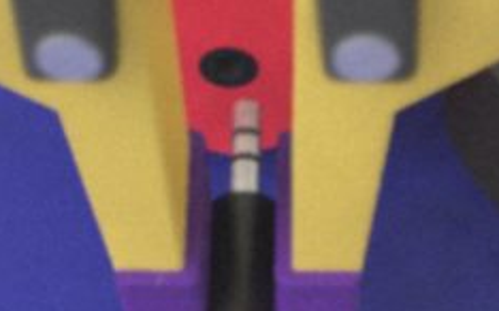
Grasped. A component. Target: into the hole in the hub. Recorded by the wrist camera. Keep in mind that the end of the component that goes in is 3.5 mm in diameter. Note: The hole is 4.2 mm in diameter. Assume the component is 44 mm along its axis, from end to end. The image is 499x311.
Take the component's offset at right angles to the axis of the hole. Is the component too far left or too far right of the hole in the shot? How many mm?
Right, 2.4 mm
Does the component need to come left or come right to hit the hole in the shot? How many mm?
Left, 2.4 mm
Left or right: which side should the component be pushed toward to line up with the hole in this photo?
left
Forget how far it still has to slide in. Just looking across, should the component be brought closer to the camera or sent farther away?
farther away
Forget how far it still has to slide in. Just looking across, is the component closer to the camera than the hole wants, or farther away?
closer
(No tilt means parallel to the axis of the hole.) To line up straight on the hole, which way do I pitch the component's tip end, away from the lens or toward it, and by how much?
Away from the lens, 3°
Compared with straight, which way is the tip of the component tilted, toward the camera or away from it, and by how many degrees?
Toward the camera, 3°
